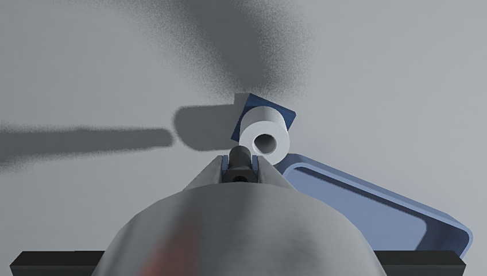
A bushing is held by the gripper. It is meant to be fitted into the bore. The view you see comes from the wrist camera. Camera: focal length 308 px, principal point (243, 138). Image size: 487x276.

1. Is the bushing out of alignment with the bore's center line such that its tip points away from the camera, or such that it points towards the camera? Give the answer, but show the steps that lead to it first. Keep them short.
If it were straight, the bushing would be seen about 28° from end-on
It's seen about 26° from end-on
Its back end leans 28 - 26 = 2° towards the camera, so its tip points away from the camera
Final answer: Away

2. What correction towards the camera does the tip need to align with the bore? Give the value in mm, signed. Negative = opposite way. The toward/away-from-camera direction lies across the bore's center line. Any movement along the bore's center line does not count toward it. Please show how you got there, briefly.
Tip at (240, 155), bore at (264, 144)
Gap along the axis ≈ 4.7 mm
Pushed straight in, it lands at (240, 151)
Its miss has a component of 6.4 px away from the camera
Scale that way ≈ 1.72 px/mm
Offset = 6.4 / 1.72 = 3.7 mm
Final answer: 3.7

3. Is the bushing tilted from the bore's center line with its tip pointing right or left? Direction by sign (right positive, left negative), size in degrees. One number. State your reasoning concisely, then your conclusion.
Tip at (240, 155)
20 mm back along its center line: (240, 174)
If it were straight, that would be at (238, 176)
The difference has a component of 1.3 px right
At about 2.22 px/mm, that's 1.3 / 2.22 = 0.6 mm
Its back end leans asin(0.6 / 20) = 2° that way, so its tip points left
Final answer: -2

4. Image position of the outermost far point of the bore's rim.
(264, 154)

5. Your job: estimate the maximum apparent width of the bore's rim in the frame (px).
22 px

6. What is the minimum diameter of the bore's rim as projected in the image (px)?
20 px

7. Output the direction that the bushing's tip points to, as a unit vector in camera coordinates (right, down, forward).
[-0.01, -0.38, 0.92]

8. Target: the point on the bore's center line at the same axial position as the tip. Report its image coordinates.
(264, 148)
